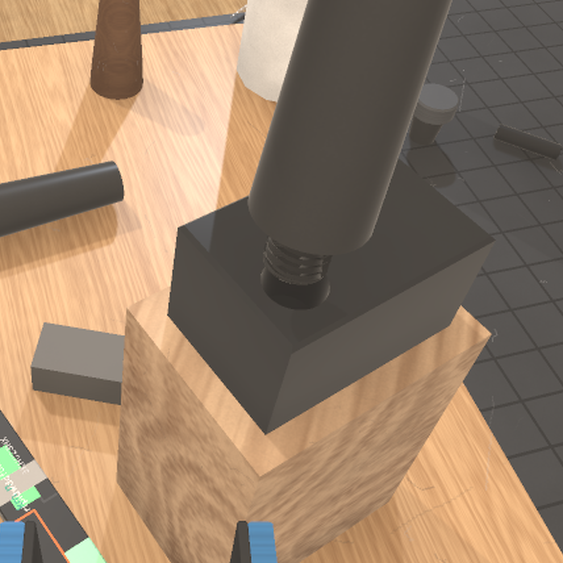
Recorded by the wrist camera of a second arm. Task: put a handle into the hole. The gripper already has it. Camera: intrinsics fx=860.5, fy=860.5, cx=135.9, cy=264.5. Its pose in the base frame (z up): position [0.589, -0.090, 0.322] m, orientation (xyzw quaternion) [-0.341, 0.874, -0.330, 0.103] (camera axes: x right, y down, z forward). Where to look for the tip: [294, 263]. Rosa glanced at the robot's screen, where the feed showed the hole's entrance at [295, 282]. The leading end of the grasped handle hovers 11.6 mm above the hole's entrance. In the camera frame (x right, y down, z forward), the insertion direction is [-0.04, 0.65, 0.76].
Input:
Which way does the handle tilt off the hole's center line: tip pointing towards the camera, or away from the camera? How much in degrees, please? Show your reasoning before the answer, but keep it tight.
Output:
Tip at [294, 263]
50 mm back along its center line: [352, 82]
If it were straight, that would be at [341, 96]
The difference has a component of 17.5 px away from the camera
At about 3.1 px/mm, that's 17.5 / 3.1 = 5.6 mm
Its top leans asin(5.6 / 50) = 6° that way, so its tip points towards the camera
Final answer: towards, 6 degrees
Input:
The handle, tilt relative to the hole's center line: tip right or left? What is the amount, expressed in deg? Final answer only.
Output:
left, 1 degree
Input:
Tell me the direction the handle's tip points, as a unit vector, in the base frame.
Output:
[-0.02, 0.11, -0.99]
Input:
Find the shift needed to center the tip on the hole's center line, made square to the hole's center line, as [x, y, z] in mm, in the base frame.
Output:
[0.3, -4.6, 0.0]
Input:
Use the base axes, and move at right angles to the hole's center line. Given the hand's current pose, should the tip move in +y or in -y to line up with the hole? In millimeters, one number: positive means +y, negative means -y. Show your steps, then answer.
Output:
Move right ≈ 1.6 mm, along [-0.92, -0.39, 0.00]
Move away from the camera ≈ 4.3 mm, along [0.39, -0.92, 0.00]
y: 1.6 × -0.39 + 4.3 × -0.92 = -4.6 mm
Final answer: -4.6
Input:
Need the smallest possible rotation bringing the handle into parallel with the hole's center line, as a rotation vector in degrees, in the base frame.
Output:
[-7, -1, 0]
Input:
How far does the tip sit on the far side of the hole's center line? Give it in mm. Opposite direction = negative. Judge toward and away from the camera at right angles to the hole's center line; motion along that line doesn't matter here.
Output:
-4.3
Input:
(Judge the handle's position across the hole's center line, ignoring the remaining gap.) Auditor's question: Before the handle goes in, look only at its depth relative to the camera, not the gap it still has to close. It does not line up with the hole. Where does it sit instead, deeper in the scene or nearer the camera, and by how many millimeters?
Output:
Nearer the camera, 4.3 mm
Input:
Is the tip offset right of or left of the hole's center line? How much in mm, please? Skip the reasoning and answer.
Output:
left, 1.6 mm
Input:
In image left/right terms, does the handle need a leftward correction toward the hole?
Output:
No
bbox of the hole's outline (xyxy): [260, 256, 329, 309]
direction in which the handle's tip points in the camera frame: [-0.10, 0.72, 0.69]
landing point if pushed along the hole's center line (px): [285, 293]
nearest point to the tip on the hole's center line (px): [304, 252]
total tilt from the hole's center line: 7 degrees
